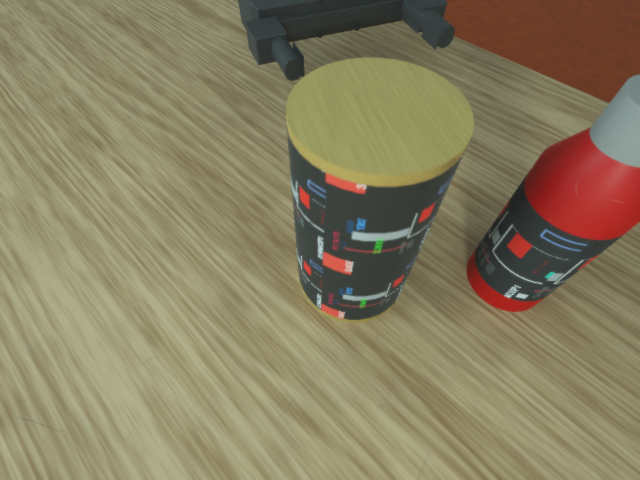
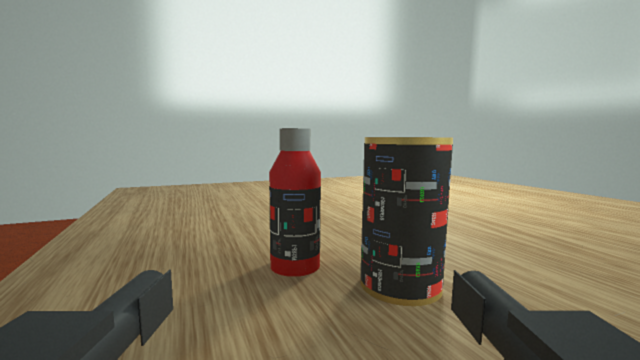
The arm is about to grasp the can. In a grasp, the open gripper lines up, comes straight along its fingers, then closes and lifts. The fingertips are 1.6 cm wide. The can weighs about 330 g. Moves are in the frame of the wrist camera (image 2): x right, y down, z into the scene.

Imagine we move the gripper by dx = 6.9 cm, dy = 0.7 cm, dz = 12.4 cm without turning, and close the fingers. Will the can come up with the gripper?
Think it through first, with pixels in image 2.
Open fingertips: (335, 242) and (472, 242)
Their height above the table: 4.0 cm
Way in: clear.
The fingers overlap it by 2.4 cm from their tips.
Width at the pads: 6.2 cm
Once gripped, the pads press on it about 15° from head-on.
Weight: about 330 g
Center of mass: (403, 213)
The pads can hold that.
Answer: Yes.

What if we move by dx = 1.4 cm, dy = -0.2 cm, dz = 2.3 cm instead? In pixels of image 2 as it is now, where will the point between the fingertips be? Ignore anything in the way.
(345, 267)
